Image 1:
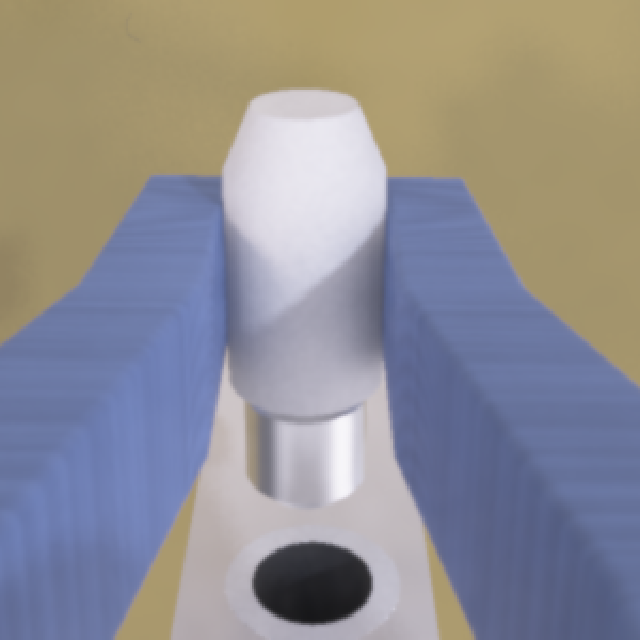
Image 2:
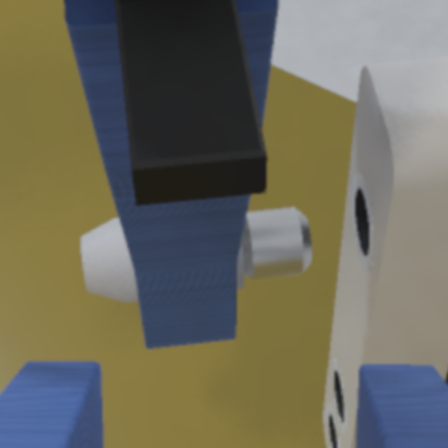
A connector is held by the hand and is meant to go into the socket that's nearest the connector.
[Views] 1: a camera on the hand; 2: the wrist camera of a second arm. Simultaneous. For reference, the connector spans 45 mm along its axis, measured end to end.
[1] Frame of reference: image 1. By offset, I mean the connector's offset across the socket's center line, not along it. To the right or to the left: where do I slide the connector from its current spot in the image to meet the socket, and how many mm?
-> To the right, 0.8 mm
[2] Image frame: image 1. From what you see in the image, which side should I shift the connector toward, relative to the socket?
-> The right
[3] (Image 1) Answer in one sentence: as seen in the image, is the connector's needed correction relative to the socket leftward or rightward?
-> Its needed correction is rightward.
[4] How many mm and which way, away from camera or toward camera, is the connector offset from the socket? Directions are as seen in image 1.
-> 2.8 mm away from the camera.
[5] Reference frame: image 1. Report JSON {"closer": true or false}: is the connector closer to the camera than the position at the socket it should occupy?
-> {"closer": false}
